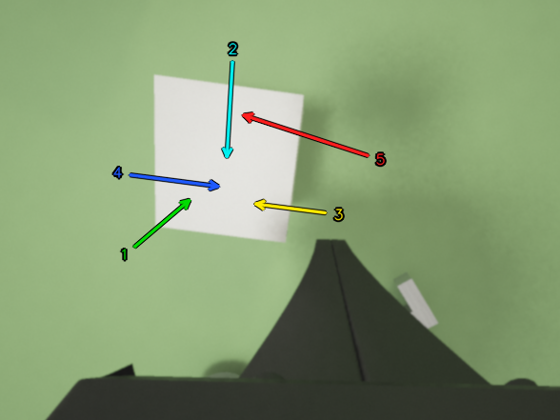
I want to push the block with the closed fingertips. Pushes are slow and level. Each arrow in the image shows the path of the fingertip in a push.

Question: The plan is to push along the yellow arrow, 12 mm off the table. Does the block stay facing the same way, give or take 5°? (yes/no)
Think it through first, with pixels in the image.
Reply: The push goes from (325, 212) to (256, 203).
In the image, it goes mostly left.
The center of mass is at (243, 158). Projected to the push's height, it's at (251, 155).
The push's line passes below the center of mass.
Pushing left, below the center of mass, turns it clockwise.
Answer: no
